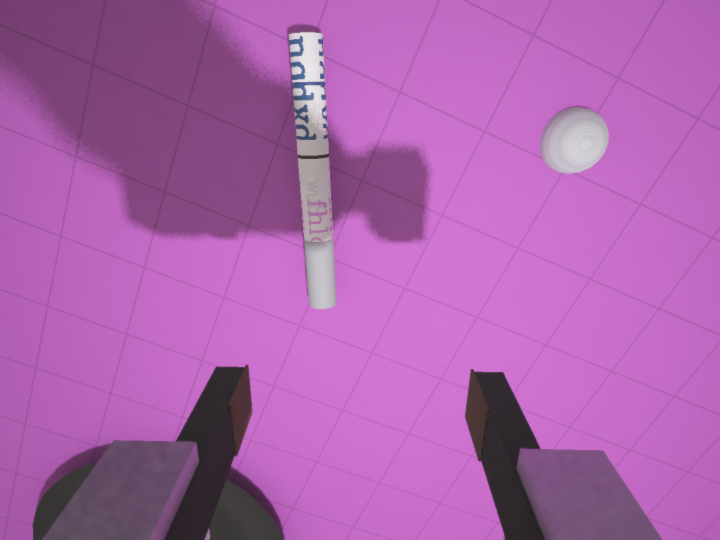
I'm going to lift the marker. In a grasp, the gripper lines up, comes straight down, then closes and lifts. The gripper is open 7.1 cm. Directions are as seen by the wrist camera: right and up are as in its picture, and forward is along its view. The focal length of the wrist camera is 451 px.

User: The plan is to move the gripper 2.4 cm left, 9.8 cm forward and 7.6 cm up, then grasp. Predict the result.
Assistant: It's held firmly, and lifts cleanly.

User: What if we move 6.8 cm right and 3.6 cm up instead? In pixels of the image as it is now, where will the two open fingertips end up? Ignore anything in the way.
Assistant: [458, 279] and [675, 283]

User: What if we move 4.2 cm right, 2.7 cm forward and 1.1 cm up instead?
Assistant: [377, 341] and [560, 345]
